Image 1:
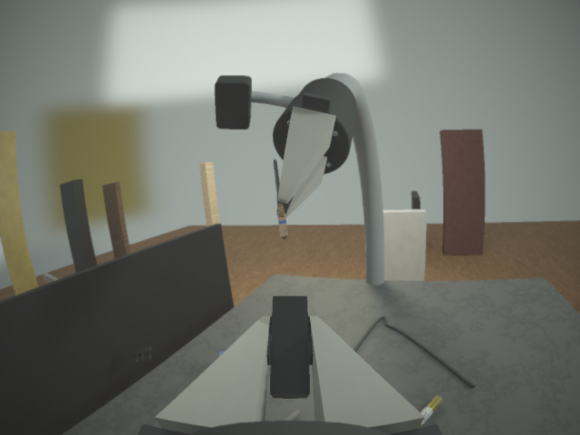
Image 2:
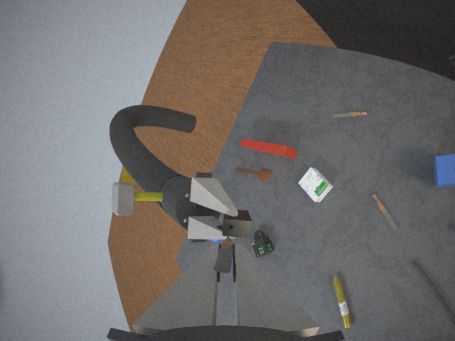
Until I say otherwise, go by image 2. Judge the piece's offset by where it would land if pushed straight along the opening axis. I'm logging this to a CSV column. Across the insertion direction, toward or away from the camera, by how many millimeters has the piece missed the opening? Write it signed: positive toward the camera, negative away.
3

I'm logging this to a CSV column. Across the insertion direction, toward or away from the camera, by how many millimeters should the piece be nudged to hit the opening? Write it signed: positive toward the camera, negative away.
-3

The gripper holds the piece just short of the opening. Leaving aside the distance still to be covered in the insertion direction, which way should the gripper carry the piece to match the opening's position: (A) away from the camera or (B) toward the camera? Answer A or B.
A

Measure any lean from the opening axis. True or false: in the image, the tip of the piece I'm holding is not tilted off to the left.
True

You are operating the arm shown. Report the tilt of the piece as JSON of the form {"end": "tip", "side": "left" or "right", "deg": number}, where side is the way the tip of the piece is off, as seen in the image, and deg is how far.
{"end": "tip", "side": "right", "deg": 2}

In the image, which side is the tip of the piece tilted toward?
Right

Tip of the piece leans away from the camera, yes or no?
Yes

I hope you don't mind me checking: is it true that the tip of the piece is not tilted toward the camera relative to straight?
Yes

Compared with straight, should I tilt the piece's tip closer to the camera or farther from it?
Closer to the camera.

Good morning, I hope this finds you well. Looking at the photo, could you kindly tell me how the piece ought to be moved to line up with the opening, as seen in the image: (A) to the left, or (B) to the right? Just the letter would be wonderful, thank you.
B

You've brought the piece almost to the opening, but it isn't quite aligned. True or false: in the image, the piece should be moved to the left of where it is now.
False

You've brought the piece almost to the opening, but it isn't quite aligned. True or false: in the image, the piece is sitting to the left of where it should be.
True
